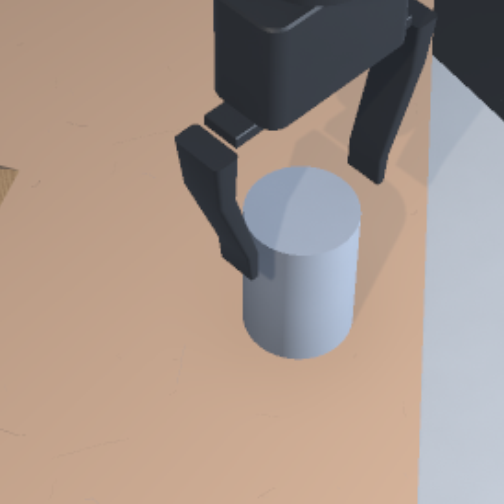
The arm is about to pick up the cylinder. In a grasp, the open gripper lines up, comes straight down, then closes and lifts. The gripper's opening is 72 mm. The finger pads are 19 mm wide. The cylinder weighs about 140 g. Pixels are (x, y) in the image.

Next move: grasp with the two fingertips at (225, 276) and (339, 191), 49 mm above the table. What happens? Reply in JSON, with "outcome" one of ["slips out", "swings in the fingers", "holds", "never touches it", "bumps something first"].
{"outcome": "holds"}
